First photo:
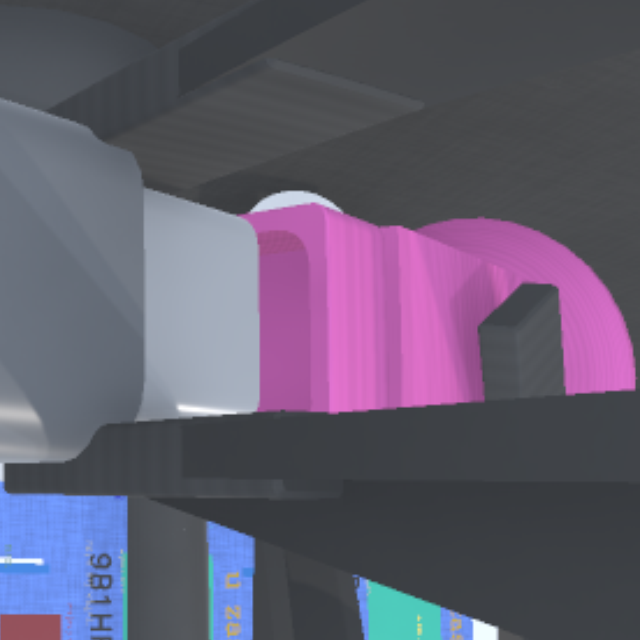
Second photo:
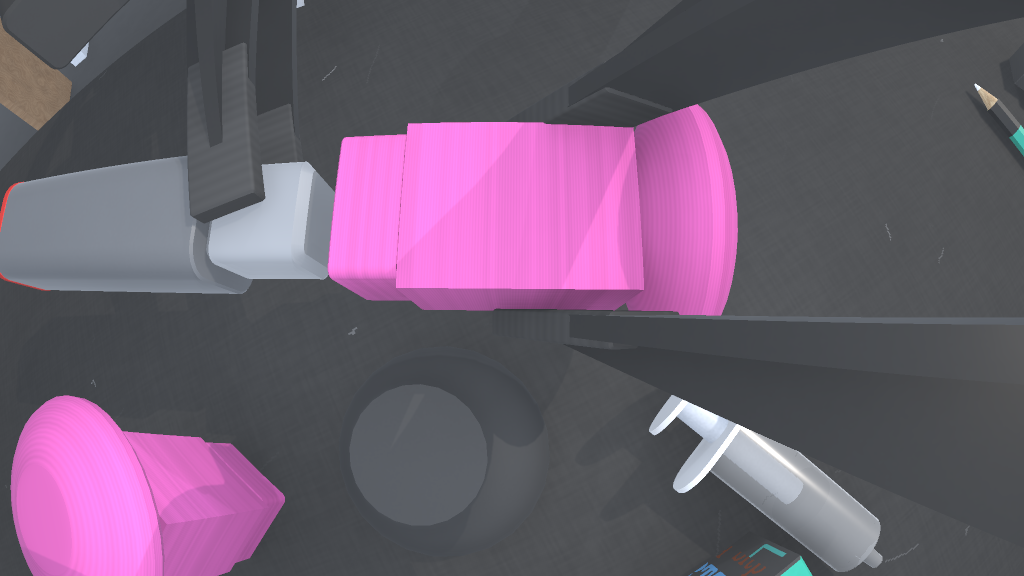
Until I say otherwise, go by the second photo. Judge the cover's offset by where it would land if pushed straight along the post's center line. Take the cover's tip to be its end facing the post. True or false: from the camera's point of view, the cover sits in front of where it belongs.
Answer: True
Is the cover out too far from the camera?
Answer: No
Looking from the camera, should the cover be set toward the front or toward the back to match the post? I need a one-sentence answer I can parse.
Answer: It should be set toward the back.
